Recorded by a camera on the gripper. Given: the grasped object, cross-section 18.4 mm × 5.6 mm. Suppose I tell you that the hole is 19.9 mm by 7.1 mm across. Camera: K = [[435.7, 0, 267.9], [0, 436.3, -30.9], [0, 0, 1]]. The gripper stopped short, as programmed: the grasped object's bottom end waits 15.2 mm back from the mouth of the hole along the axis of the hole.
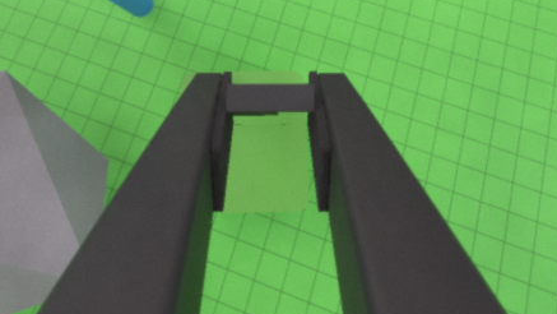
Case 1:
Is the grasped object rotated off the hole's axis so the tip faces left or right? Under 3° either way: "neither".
neither
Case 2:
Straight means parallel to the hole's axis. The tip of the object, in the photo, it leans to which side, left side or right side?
left
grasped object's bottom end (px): [270, 103]
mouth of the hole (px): [252, 106]
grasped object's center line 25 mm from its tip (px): [270, 102]
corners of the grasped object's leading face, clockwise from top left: [243, 95], [296, 95], [297, 112], [243, 112]
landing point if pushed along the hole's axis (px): [271, 105]
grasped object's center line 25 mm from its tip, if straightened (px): [267, 101]
